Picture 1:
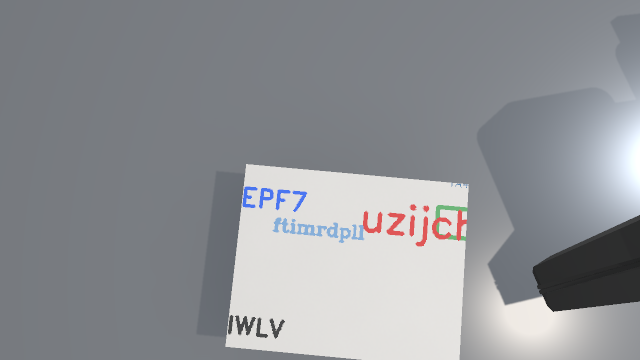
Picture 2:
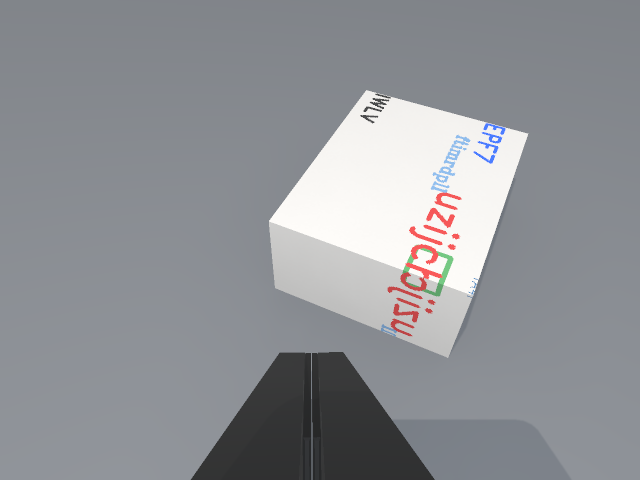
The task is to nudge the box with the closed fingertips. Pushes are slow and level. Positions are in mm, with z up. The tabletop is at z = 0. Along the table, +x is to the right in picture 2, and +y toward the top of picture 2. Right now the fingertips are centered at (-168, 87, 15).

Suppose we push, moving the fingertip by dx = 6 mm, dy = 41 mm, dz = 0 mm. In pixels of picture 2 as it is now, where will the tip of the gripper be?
(334, 248)

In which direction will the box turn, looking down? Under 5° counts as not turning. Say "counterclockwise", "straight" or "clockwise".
clockwise

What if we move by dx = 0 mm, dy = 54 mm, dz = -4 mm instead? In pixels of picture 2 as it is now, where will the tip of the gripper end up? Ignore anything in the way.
(313, 225)
